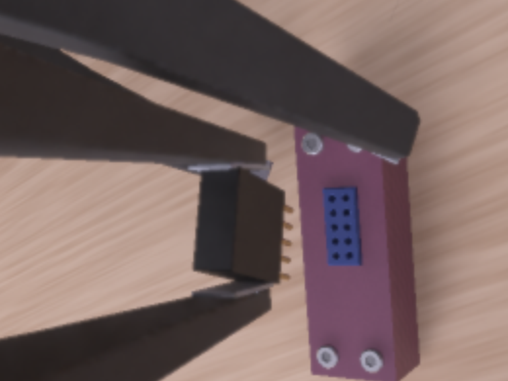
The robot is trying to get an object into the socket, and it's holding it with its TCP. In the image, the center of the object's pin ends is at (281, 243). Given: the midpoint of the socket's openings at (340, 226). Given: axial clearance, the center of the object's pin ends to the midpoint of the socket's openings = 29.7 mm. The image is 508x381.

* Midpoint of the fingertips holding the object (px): (251, 226)
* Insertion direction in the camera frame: [0.54, -0.08, 0.84]
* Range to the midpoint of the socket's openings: 18.0 cm
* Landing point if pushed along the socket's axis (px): (340, 226)
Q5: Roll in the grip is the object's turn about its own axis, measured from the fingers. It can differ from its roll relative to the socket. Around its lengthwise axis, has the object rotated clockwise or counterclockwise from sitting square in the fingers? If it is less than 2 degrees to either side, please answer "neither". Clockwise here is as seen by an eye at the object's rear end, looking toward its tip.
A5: neither
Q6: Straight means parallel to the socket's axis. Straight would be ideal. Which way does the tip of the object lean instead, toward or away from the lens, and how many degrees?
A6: Away from the lens, 9.9°
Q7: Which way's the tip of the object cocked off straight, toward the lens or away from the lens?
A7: Away
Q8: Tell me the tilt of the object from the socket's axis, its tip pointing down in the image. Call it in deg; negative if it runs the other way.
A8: 14.9
